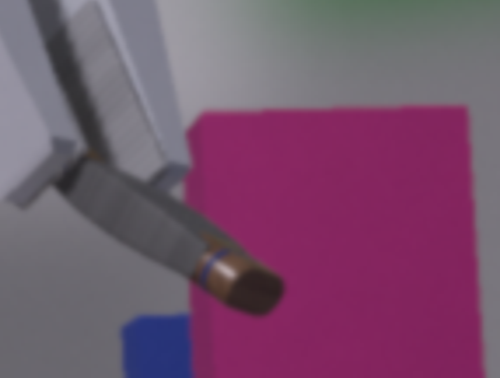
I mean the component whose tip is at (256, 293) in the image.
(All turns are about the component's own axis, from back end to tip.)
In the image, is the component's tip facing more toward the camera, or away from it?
Toward
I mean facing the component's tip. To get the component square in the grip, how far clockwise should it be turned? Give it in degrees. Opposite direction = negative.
-7
